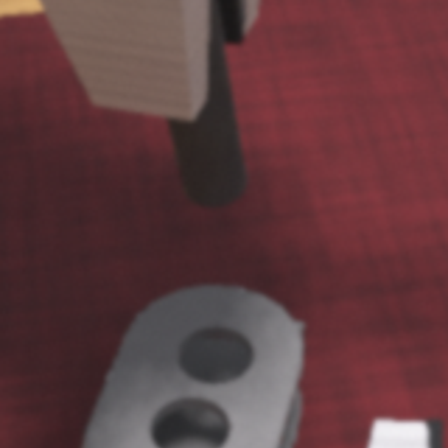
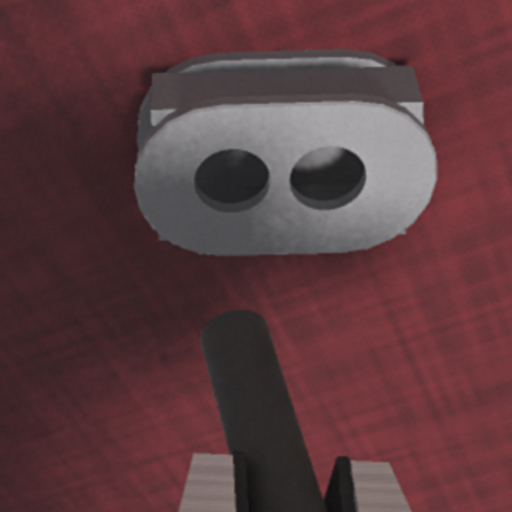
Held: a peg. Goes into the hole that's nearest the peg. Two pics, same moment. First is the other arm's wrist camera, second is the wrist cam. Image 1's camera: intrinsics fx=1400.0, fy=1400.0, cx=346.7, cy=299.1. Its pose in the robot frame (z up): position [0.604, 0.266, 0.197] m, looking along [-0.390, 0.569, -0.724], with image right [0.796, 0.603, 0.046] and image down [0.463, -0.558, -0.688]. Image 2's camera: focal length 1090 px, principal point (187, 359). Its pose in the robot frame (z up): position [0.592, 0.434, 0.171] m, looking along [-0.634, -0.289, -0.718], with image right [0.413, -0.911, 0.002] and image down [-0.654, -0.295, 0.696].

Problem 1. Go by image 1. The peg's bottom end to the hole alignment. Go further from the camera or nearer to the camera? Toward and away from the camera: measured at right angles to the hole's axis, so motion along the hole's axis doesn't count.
nearer
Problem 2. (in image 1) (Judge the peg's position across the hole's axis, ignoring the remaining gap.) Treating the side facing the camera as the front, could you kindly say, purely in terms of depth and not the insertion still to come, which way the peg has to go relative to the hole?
Toward the front
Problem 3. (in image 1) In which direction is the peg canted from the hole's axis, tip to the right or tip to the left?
right
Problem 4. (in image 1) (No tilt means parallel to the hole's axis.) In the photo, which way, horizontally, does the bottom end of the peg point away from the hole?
Right
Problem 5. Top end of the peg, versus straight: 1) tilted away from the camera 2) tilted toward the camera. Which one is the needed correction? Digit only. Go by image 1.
1
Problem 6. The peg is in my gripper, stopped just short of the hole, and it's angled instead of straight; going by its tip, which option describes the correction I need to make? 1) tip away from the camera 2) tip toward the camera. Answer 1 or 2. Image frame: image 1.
2
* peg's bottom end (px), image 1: (214, 181)
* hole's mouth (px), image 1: (215, 355)
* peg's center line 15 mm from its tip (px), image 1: (201, 114)
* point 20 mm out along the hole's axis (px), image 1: (213, 272)
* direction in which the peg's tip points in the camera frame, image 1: [0.05, 0.57, 0.82]
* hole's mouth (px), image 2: (232, 181)
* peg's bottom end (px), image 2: (234, 334)
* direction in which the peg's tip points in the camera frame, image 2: [-0.18, -0.73, 0.66]
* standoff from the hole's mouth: 3.85 cm
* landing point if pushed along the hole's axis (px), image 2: (226, 179)
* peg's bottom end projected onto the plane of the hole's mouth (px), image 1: (219, 351)
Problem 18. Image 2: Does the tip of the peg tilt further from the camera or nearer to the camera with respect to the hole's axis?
nearer
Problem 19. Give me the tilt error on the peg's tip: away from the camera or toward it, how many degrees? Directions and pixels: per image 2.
Toward the camera, 4°
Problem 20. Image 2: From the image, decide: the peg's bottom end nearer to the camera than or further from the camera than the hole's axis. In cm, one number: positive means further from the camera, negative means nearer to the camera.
-0.05
